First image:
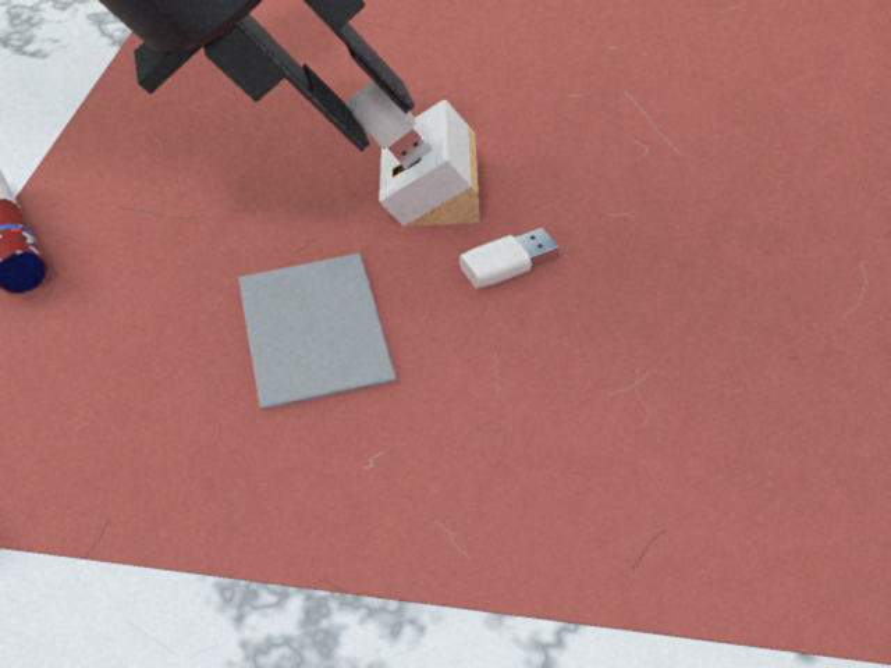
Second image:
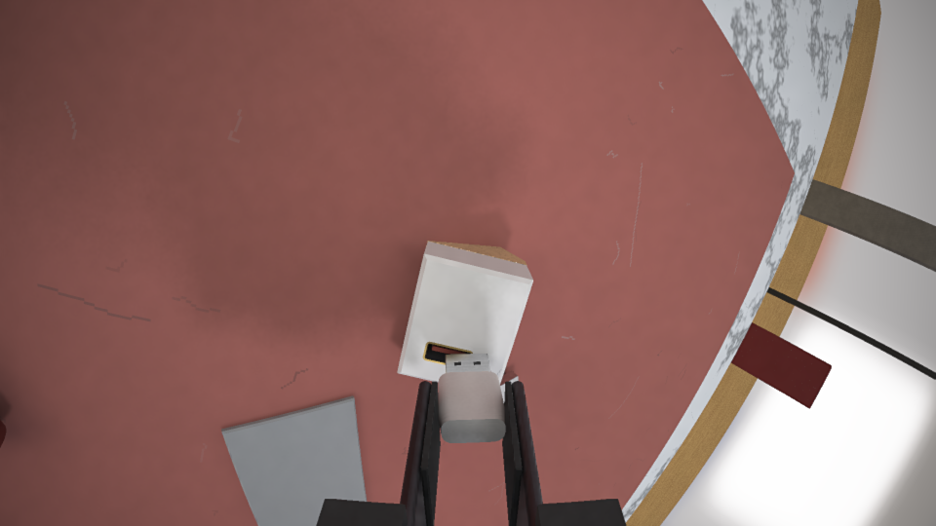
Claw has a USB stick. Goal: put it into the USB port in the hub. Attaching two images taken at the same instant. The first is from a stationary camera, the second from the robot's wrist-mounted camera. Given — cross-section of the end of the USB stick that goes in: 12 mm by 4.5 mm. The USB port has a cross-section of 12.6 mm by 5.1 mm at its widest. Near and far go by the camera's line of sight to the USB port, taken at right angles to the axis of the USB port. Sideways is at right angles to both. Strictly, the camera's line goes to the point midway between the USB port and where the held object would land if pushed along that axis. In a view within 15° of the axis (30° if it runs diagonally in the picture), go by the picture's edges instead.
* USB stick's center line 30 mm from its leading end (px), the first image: [367, 98]

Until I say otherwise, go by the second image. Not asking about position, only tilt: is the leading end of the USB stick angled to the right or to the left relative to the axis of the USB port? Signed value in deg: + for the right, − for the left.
-2

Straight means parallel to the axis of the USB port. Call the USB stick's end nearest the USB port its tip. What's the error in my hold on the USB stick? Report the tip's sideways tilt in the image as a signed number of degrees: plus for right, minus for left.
-2°

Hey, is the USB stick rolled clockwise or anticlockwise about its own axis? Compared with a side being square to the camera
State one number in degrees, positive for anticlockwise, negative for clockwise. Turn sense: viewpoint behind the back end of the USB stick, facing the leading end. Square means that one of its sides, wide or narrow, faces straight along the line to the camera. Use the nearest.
-5

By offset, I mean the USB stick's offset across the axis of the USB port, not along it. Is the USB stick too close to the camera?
No.

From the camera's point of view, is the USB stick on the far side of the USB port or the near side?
The far side
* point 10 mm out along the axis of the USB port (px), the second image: [446, 373]

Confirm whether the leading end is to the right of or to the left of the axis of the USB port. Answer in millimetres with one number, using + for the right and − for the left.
5.3

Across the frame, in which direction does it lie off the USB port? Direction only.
right
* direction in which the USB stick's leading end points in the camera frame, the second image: [-0.06, -0.31, 0.95]
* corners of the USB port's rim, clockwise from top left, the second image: [428, 342], [471, 352], [467, 368], [424, 358]
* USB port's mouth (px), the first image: [406, 164]
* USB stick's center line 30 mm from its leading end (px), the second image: [472, 424]
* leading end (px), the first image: [417, 156]
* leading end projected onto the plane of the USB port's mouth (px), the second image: [466, 359]
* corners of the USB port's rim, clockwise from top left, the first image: [392, 169], [420, 152], [420, 160], [392, 177]
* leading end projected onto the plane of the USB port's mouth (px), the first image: [418, 157]
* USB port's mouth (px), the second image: [447, 355]
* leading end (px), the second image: [466, 360]

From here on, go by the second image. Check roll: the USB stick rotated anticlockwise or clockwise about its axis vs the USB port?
anticlockwise

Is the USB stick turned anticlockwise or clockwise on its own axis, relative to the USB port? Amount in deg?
anticlockwise, 14 degrees

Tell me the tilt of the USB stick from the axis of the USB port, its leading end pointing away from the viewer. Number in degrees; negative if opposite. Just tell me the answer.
-1

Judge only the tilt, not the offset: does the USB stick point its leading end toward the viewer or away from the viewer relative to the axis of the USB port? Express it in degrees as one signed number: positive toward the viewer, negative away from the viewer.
1
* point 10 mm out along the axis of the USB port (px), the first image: [389, 146]
